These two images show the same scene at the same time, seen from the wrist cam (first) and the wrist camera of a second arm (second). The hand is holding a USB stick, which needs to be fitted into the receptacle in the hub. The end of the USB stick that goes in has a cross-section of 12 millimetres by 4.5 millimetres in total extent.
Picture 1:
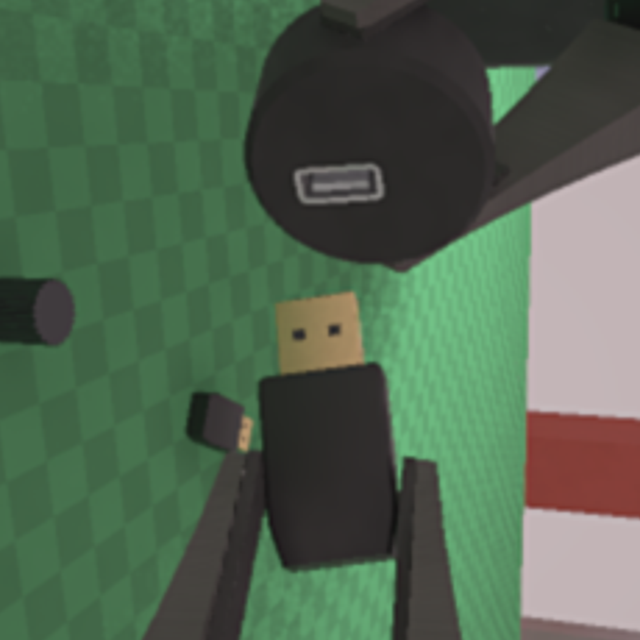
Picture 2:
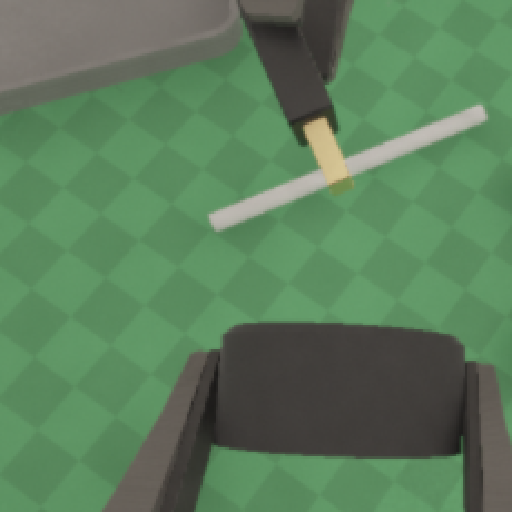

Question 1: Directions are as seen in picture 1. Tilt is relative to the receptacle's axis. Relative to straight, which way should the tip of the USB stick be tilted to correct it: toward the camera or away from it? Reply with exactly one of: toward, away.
away

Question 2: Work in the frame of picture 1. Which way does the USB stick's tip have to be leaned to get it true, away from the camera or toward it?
Away

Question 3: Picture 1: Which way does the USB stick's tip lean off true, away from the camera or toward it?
Toward

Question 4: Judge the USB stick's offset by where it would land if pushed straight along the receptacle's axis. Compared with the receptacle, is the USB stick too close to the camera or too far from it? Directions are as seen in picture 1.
Too far

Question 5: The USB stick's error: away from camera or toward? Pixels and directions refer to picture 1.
Away from the camera.

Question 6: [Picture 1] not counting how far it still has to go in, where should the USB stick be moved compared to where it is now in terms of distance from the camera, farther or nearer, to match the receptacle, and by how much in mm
nearer, 1 mm

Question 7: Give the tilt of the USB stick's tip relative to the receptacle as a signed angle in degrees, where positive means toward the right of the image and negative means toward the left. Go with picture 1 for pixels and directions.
-12°

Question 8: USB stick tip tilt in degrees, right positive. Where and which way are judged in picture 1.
-12

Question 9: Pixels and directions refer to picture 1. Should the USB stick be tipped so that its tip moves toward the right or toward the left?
Its tip should move toward the right.

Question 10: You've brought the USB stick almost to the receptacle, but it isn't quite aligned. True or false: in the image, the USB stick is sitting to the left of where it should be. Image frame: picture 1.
True

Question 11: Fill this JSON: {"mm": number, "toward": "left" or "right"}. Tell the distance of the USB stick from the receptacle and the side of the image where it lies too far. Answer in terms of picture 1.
{"mm": 1, "toward": "left"}

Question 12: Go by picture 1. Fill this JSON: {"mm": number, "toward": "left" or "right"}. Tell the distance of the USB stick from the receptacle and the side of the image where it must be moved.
{"mm": 1, "toward": "right"}

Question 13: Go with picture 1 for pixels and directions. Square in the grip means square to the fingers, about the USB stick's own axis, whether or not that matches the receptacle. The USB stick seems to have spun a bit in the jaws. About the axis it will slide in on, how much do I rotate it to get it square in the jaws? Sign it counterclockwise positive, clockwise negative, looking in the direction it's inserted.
-6°
